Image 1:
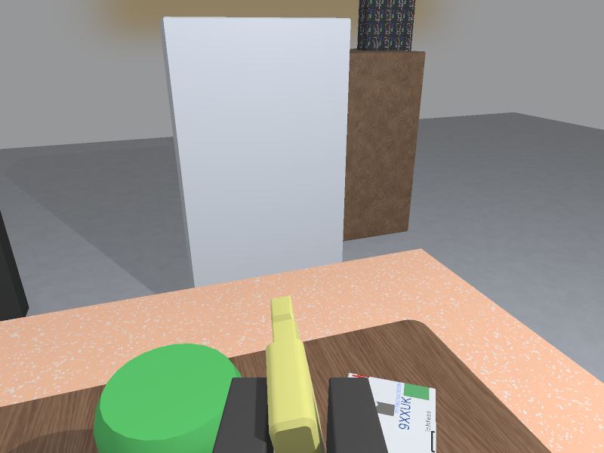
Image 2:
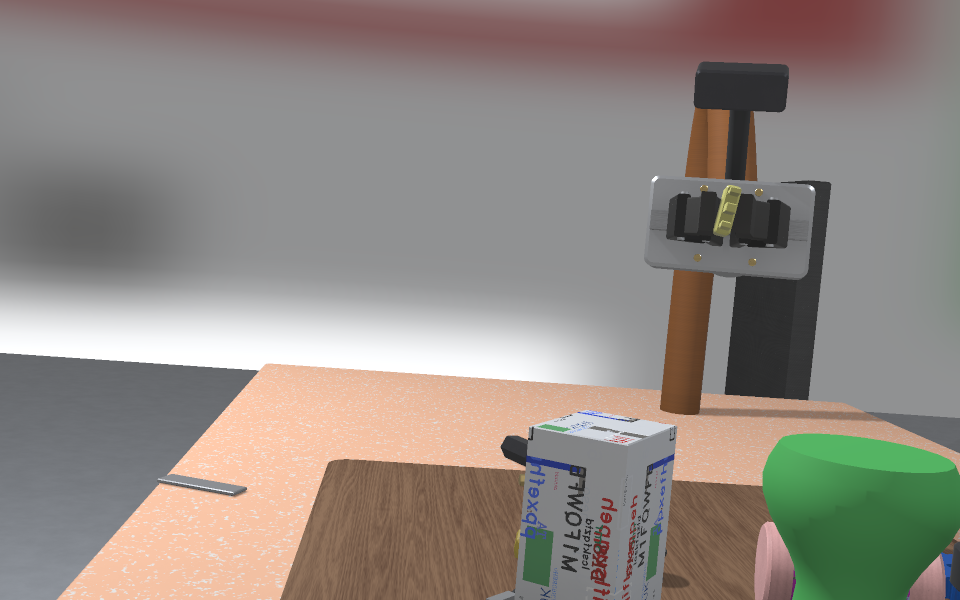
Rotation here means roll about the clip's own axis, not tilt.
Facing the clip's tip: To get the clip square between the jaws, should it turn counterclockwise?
Yes
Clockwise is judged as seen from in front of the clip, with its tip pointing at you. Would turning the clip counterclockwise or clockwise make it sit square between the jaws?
Counterclockwise
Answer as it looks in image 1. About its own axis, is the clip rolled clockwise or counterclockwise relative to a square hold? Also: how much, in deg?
Counterclockwise, 9.7 degrees
